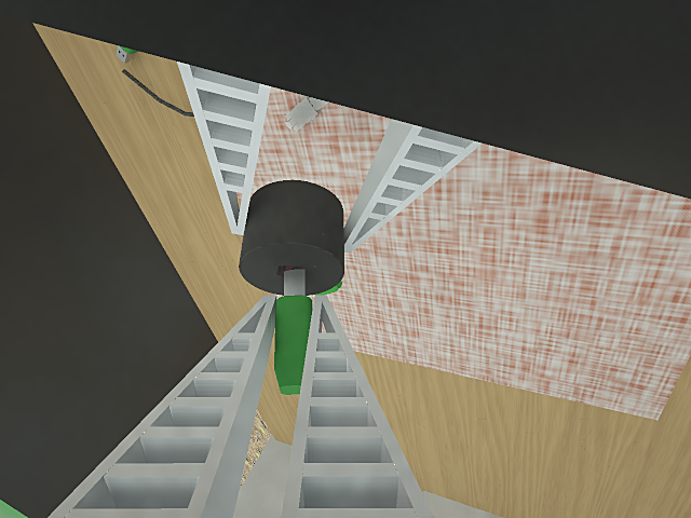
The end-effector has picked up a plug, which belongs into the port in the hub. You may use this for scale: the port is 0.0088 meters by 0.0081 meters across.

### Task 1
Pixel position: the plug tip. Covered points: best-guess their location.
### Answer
(294, 274)
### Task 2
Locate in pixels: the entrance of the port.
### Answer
(288, 271)
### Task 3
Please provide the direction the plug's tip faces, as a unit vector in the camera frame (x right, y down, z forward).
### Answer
[-0.07, -0.84, 0.54]
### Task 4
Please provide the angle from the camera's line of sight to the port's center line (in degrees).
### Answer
59.6
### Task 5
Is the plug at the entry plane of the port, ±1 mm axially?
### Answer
Yes
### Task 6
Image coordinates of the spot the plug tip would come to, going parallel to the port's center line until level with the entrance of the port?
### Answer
(294, 272)
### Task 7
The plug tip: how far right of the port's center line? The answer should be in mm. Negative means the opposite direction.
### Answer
2.3
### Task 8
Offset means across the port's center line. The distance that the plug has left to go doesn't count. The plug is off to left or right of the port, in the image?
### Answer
Right
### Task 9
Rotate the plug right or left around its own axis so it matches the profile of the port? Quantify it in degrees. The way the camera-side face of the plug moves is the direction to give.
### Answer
13.5° right
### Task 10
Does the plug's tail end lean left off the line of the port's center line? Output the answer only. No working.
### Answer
No
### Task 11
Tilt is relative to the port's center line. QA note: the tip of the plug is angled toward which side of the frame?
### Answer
Left
